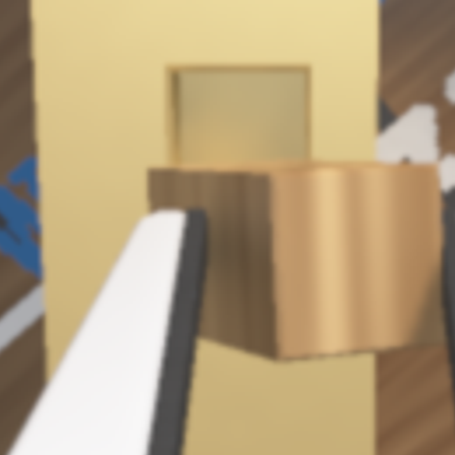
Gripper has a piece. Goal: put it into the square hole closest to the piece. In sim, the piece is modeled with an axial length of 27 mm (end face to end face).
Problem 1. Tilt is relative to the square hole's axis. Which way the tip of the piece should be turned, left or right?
It should be turned to the right.
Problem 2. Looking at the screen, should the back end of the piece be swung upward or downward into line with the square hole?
downward
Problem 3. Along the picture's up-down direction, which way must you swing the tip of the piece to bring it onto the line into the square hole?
Upward
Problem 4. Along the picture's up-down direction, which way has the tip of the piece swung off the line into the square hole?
Downward
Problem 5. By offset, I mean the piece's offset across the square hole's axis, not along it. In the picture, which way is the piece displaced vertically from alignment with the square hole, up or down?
Down
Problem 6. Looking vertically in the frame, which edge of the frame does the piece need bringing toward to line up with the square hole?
The top edge
